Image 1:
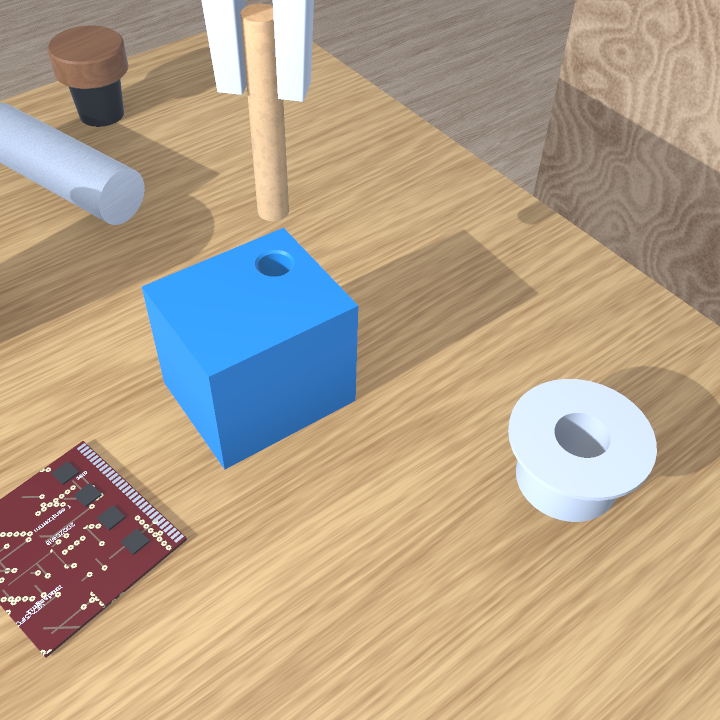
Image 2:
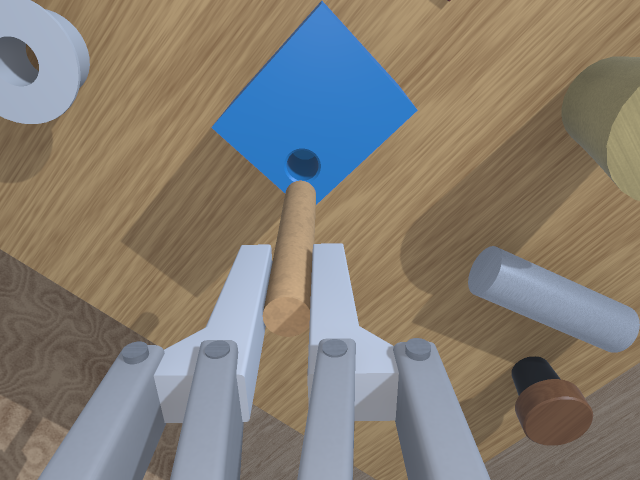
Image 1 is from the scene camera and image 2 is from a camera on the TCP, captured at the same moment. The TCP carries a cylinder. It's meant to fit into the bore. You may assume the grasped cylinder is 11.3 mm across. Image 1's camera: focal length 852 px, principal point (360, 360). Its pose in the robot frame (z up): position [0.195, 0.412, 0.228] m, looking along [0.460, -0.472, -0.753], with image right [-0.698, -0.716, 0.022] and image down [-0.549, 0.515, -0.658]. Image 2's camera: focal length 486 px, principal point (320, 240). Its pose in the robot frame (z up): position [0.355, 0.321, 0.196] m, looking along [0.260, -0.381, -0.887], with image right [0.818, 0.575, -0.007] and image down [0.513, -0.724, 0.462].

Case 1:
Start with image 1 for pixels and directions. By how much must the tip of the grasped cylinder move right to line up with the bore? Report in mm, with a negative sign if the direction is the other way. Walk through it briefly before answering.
Leading end at (273, 211), bore at (274, 263)
Gap along the axis ≈ 22.1 mm
Pushed straight in, it lands at (276, 256)
Its miss has a component of 2.2 px right
Scale that way ≈ 2.65 px/mm
Offset = 2.2 / 2.65 = 0.8 mm
Answer: -0.8
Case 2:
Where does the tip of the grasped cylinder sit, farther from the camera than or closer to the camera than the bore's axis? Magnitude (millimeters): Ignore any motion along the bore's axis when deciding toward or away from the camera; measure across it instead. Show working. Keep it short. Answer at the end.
Image 1: leading end at (273, 211), bore at (274, 263)
Image 2: leading end at (300, 195), bore at (302, 166)
Let g be the gap along the axis, d the offset away from image 1's camera, and s the offset to the right in image 1
s ≈ 0.8 mm
In image 1 it looks 18.6 mm out along the axis: 0.74 g + 0.67 d = 18.6
In image 2 it looks 10.4 mm out along the axis: 0.33 g + 0.86 d + 0.39 s = 10.4
Solving: g = 22.2 mm, d = 3.2 mm
Answer: farther, 3.2 mm
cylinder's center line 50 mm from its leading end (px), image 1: (264, 86)
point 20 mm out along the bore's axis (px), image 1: (271, 221)
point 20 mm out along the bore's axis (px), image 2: (300, 184)
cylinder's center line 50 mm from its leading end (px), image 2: (293, 264)
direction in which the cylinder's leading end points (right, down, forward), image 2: [0.01, -0.46, 0.89]
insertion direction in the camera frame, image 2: [0.01, -0.46, 0.89]
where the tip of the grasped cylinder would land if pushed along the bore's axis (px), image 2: (303, 174)
